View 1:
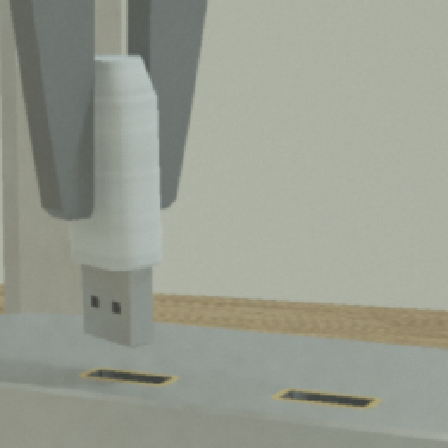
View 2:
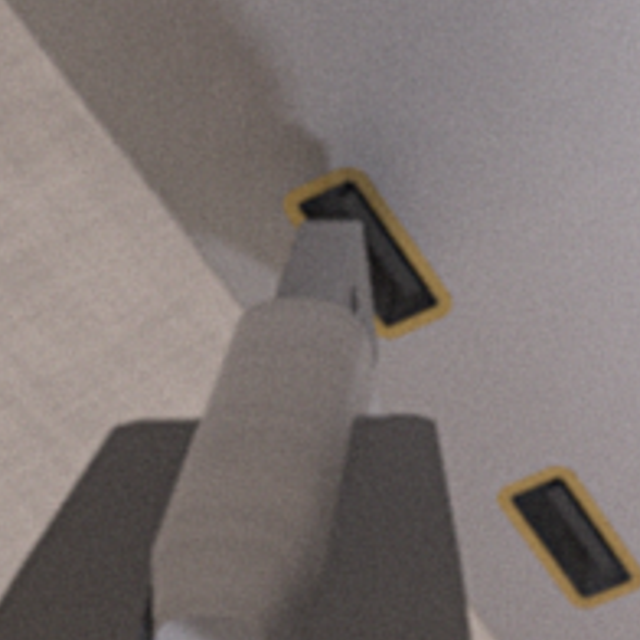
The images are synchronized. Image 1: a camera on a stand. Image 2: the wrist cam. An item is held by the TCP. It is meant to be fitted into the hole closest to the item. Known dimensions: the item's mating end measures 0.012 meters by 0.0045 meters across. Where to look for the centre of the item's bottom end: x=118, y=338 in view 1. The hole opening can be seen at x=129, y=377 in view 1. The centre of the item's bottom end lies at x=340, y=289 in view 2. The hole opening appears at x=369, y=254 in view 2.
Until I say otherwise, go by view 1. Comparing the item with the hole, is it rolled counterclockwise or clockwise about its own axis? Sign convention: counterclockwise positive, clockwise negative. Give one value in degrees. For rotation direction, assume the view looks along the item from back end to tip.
-26
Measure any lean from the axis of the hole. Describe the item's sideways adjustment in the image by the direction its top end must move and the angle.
Right, 2°
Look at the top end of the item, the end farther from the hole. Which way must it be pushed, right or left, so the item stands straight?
Right
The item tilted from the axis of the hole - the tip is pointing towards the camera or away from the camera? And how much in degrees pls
Away, 2°
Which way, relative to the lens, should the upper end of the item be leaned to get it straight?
Away from the lens
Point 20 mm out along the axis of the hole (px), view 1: x=128, y=248
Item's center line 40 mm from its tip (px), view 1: x=109, y=76
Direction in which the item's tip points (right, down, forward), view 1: [0.07, 0.97, 0.22]
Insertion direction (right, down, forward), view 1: [0.04, 0.98, 0.19]
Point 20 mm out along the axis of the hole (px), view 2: x=335, y=406
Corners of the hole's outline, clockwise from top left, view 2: x=294, y=203, x=352, y=176, x=442, y=304, x=385, y=329
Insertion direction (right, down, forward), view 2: [-0.05, -0.61, 0.79]
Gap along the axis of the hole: 6.1 mm
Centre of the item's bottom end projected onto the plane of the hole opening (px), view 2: x=350, y=246
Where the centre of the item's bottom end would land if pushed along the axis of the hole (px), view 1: x=119, y=377
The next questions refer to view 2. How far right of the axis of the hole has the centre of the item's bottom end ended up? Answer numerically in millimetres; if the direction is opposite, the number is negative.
-1.5
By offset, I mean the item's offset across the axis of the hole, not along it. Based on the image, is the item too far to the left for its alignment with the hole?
Yes
